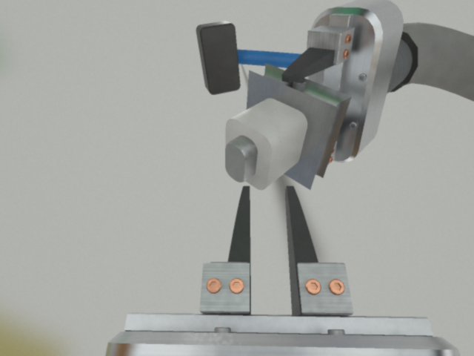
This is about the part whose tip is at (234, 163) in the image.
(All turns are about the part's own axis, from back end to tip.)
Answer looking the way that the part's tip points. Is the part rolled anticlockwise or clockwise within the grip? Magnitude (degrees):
9° anticlockwise
